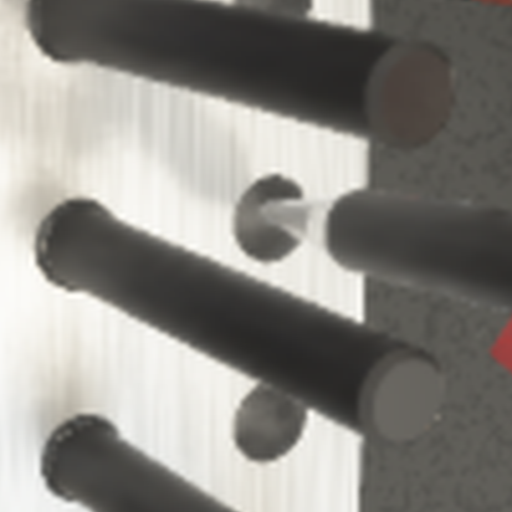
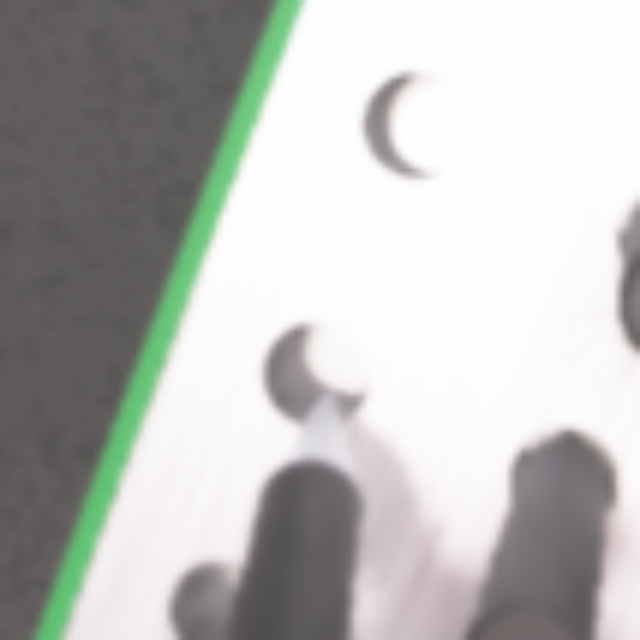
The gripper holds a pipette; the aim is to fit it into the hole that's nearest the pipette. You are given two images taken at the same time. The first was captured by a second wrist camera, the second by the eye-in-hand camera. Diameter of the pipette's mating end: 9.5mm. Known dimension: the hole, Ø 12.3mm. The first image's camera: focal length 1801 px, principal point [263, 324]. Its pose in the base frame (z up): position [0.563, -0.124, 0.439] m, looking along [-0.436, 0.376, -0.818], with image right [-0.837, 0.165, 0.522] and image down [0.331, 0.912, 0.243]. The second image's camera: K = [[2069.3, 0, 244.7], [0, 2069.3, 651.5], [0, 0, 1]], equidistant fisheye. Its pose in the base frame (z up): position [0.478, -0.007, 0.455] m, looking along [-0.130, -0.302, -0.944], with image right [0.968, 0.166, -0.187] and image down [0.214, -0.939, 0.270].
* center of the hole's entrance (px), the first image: [271, 219]
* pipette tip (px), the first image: [265, 210]
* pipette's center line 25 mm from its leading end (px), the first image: [344, 226]
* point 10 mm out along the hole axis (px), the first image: [311, 233]
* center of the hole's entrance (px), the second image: [315, 374]
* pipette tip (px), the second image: [327, 403]
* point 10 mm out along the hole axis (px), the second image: [301, 388]
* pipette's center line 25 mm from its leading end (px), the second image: [313, 488]
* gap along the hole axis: 2.4 mm
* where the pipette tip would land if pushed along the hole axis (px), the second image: [330, 400]
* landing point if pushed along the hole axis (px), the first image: [255, 207]

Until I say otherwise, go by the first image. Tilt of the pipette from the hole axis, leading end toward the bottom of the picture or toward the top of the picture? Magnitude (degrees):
3 degrees down

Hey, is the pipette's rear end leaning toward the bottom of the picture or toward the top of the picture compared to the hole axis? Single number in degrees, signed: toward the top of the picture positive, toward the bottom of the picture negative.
3

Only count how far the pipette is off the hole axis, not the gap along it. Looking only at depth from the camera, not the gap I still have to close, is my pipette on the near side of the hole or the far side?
It's on the near side.

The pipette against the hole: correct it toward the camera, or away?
away

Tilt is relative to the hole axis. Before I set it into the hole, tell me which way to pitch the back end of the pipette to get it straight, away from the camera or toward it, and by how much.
Away from the camera by 11°

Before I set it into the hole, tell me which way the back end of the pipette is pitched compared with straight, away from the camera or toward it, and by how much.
Toward the camera by 11°

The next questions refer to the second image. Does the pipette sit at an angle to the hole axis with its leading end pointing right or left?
left

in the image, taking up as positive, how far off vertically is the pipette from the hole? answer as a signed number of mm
-2.7 mm

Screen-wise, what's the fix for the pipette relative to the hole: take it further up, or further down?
Take it further up on the screen.

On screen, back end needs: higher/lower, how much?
Higher, 10°

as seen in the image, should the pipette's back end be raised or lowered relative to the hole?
it should be raised.
